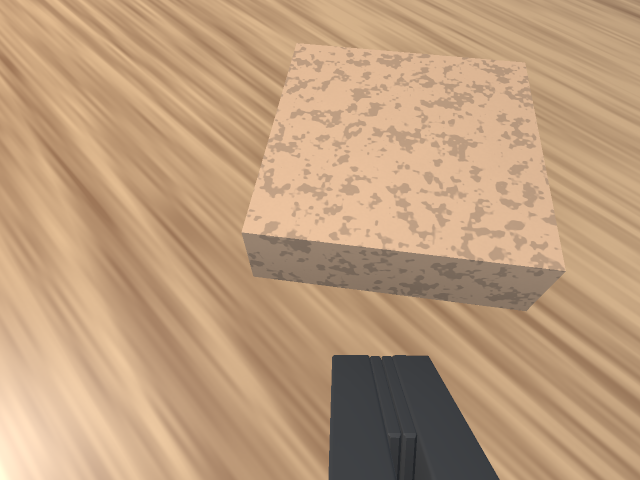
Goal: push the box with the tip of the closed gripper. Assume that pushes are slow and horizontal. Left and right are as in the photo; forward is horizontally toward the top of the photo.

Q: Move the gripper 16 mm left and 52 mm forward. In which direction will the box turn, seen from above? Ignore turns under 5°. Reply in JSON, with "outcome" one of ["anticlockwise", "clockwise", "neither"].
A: {"outcome": "clockwise"}

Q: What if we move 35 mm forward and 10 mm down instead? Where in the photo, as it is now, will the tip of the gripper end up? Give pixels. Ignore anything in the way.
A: (366, 286)

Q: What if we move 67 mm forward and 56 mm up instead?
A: (386, 3)

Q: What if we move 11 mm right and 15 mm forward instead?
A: (416, 338)

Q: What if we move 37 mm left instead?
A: (220, 401)

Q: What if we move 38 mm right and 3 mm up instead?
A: (547, 398)
